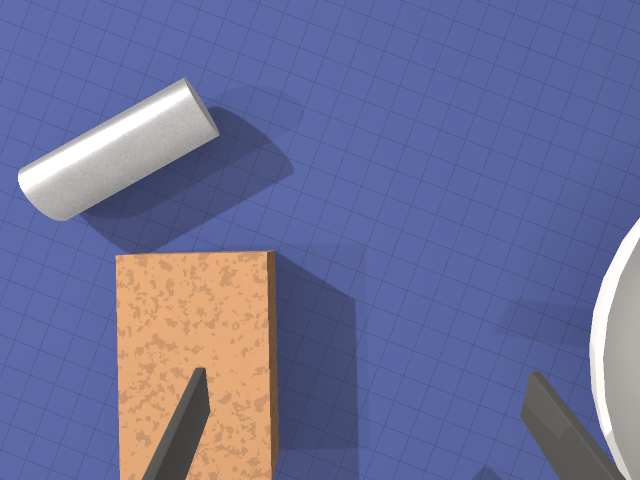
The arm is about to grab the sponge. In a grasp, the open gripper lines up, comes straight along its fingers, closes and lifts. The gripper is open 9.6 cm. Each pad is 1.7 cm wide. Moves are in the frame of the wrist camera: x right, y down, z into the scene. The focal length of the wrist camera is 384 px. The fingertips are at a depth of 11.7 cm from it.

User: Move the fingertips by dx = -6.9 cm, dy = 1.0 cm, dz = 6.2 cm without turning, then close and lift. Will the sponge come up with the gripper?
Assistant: Yes.
